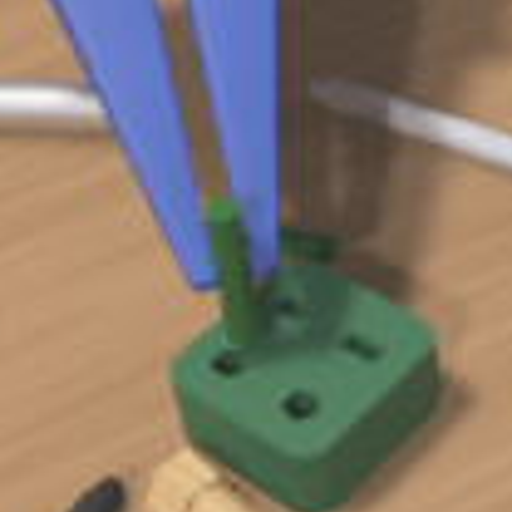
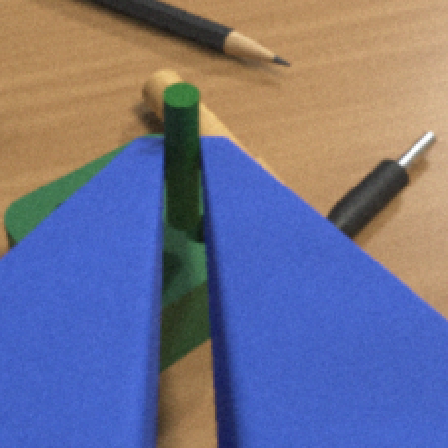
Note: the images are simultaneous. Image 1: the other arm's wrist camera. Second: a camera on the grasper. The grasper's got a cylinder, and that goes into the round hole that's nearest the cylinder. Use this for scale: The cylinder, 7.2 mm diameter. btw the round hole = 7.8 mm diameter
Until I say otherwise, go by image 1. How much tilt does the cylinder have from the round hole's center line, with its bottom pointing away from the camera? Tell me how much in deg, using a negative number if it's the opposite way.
0
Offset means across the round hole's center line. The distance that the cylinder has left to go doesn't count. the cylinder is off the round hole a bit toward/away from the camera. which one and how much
away, 2 mm
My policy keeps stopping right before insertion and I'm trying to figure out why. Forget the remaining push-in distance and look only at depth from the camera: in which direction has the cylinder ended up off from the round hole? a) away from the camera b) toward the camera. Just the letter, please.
a
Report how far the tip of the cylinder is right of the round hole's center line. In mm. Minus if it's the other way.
4
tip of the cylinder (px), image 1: (243,331)
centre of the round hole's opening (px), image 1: (230,362)
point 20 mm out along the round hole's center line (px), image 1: (216,295)
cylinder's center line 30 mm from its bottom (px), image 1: (224,223)
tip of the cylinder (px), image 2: (183,217)
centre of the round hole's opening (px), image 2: (202,229)
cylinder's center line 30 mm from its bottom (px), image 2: (181,109)
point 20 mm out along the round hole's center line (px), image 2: (202,162)
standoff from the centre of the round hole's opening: 6 mm
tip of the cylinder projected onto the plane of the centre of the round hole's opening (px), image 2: (183,237)
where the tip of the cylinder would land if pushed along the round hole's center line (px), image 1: (247,351)
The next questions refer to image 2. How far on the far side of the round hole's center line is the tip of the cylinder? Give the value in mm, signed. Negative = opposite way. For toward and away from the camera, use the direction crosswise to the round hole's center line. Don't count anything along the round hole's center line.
-2
